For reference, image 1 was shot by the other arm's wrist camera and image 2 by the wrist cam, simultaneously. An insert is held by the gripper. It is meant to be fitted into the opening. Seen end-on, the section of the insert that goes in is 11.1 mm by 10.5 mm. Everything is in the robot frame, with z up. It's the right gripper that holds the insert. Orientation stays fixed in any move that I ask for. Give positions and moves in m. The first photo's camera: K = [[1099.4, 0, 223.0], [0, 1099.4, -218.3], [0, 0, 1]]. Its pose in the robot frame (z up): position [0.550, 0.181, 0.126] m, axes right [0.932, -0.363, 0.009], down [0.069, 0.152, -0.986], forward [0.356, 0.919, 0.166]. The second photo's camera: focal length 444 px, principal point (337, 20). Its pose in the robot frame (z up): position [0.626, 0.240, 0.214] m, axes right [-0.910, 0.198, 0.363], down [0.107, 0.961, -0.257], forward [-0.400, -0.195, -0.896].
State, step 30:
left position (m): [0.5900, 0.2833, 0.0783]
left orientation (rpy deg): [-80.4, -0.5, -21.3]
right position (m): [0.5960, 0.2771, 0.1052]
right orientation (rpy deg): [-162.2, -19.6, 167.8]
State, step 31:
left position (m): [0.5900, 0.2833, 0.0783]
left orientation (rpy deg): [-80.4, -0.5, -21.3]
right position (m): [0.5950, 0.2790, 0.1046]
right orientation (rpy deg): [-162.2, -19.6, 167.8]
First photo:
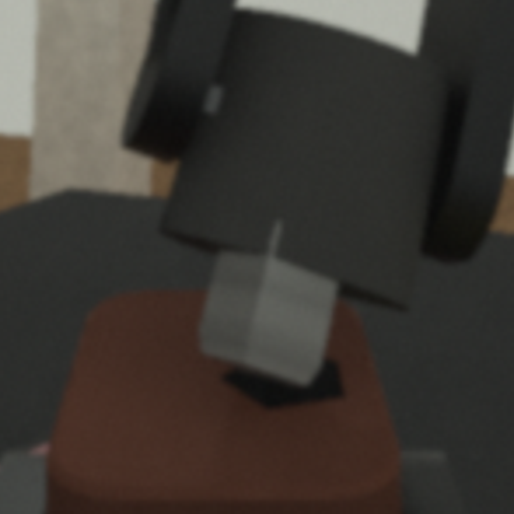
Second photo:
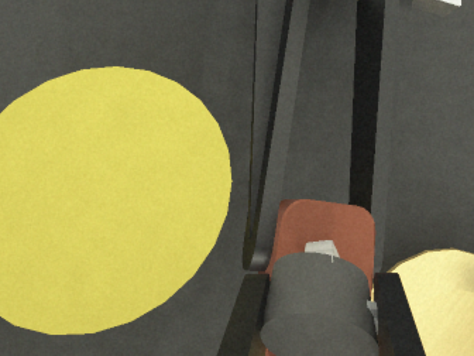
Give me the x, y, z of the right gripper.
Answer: [0.5950, 0.2790, 0.1046]
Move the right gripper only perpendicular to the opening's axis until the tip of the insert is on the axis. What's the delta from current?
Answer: [0.0041, 0.0031, 0.0004]
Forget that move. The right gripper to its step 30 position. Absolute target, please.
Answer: [0.5960, 0.2771, 0.1052]
